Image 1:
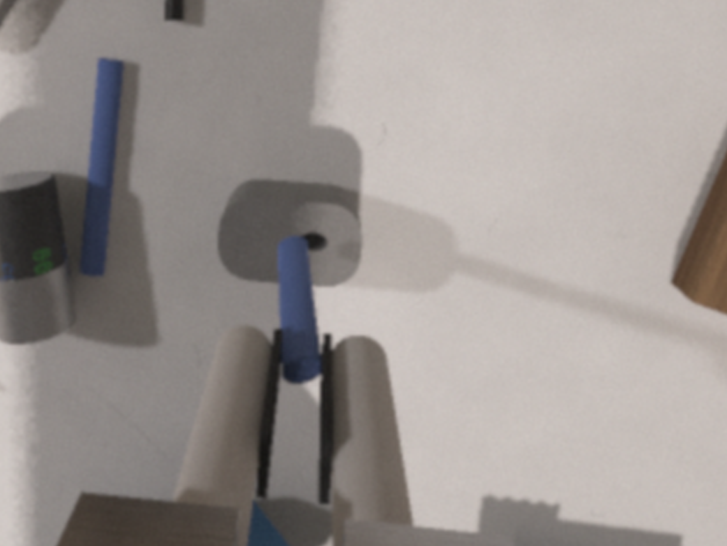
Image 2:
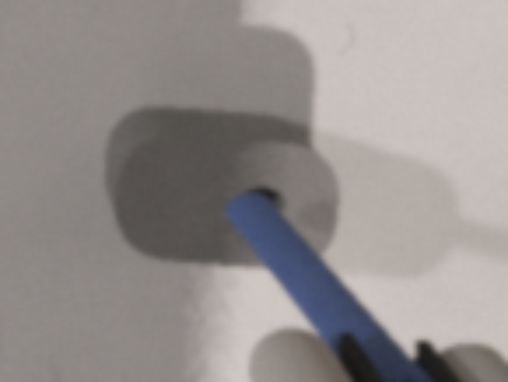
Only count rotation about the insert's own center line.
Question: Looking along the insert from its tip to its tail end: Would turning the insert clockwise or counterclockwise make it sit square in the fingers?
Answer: counterclockwise

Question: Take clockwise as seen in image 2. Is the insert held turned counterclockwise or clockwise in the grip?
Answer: counterclockwise
